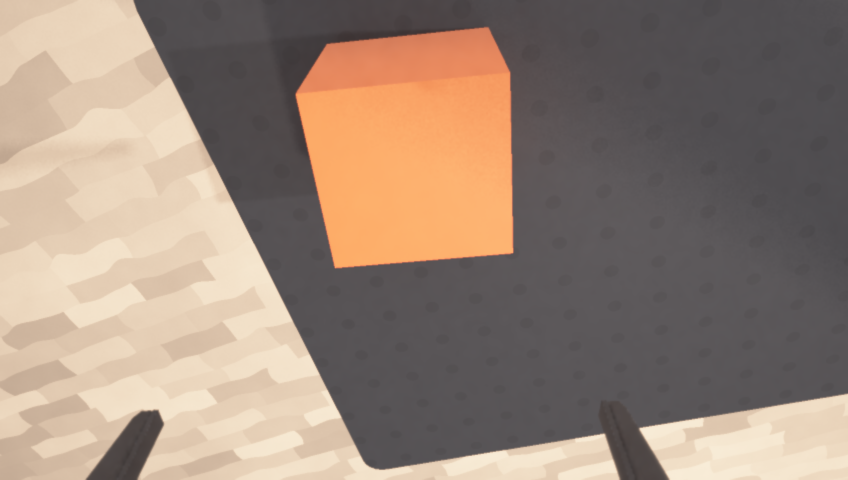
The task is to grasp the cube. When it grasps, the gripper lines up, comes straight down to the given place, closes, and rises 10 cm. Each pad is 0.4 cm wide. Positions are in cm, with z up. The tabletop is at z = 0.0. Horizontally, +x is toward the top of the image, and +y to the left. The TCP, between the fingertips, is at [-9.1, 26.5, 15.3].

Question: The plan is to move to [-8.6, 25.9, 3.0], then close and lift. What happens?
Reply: It's held firmly, and lifts cleanly.

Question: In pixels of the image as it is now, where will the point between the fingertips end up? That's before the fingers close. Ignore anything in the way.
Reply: [416, 134]

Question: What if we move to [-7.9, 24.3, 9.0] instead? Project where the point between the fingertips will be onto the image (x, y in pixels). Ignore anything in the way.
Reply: [474, 194]

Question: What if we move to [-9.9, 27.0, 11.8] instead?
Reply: [371, 318]
